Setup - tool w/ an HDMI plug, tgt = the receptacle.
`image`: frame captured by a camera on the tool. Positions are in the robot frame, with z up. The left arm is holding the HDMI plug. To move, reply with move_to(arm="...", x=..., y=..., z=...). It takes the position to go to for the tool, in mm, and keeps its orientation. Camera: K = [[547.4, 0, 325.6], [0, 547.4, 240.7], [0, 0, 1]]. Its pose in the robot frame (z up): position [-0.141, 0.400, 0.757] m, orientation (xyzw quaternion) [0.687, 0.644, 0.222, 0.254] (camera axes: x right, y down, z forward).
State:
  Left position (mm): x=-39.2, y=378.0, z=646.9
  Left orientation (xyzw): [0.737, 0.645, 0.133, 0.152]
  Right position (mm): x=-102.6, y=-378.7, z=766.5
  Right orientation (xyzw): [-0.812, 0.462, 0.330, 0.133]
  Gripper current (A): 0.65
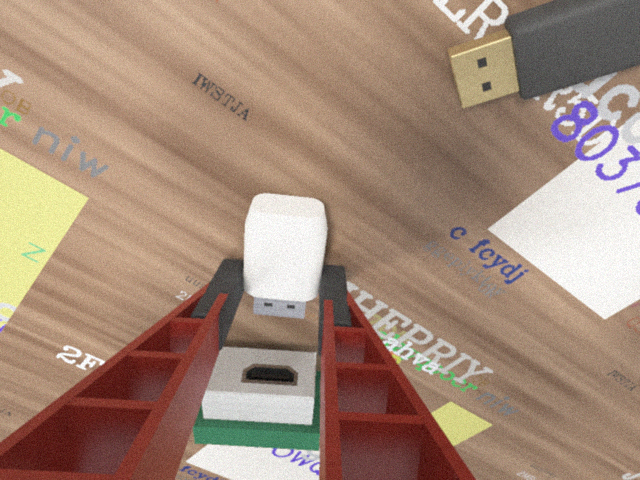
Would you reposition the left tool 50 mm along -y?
move_to(arm="left", x=-39.2, y=328.0, z=646.9)

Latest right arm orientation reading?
[-0.812, 0.462, 0.330, 0.133]
